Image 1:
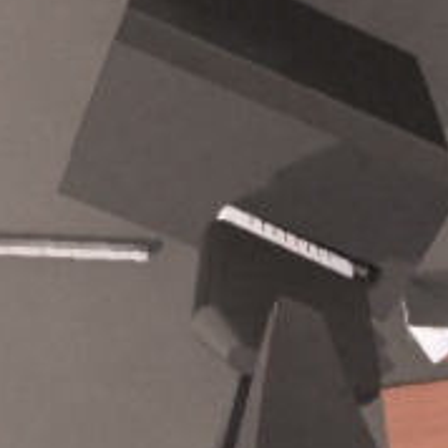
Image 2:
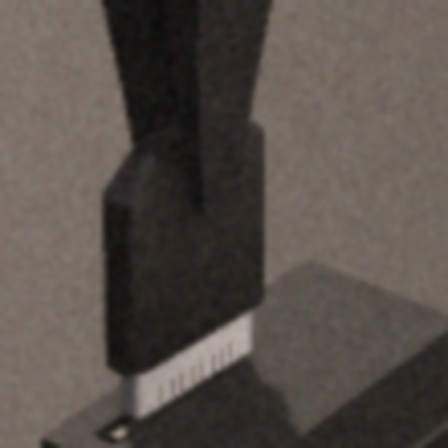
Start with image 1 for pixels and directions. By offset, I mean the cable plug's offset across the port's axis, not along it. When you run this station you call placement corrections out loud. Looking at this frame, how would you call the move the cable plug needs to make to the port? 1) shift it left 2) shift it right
2
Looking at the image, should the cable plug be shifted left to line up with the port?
No
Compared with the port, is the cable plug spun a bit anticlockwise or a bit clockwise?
clockwise
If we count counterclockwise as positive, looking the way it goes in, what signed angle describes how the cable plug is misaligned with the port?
-3°
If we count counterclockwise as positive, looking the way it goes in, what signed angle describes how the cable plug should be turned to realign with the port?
3°
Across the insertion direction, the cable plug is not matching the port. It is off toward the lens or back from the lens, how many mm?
Toward the lens, 3.2 mm.
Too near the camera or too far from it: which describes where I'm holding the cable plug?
Too near the camera.
